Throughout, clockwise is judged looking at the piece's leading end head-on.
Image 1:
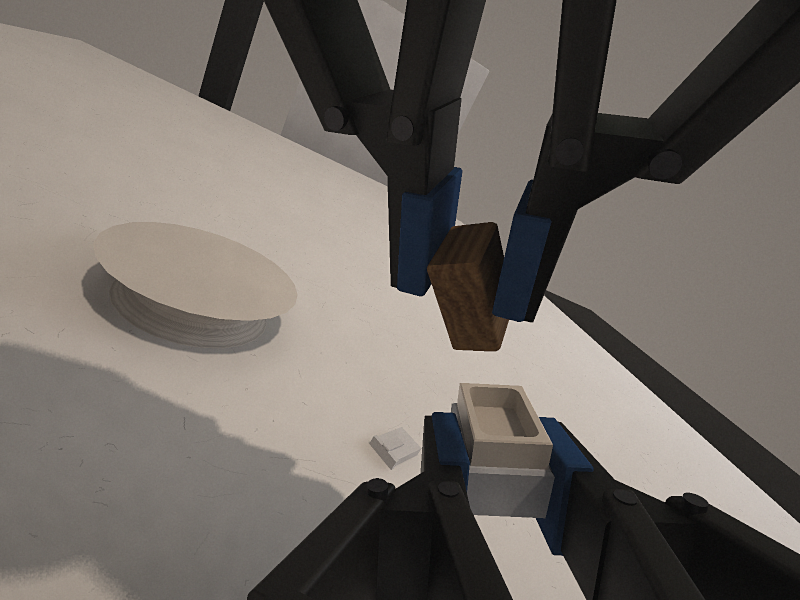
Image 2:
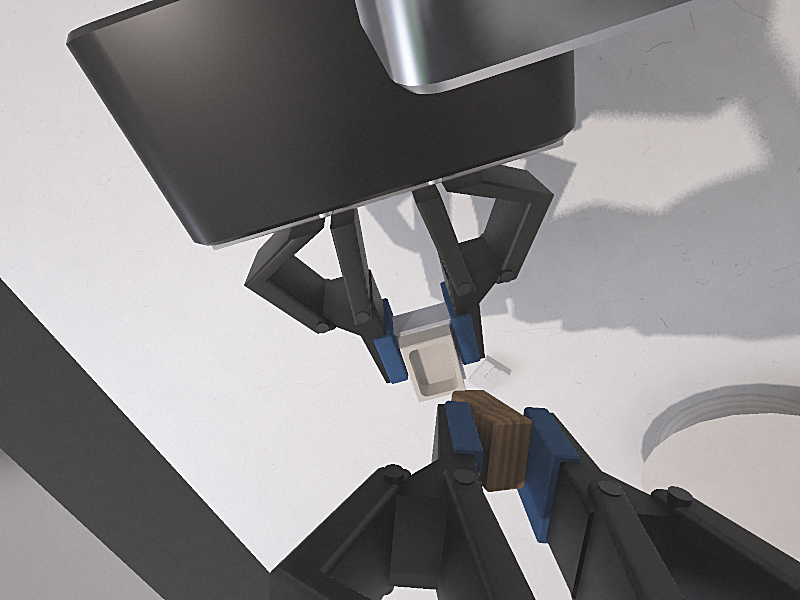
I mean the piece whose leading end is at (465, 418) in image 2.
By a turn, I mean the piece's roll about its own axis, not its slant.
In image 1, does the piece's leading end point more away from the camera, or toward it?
Away
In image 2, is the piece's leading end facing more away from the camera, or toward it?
Away
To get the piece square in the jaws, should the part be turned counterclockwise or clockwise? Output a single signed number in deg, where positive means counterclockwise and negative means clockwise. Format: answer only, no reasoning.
-1
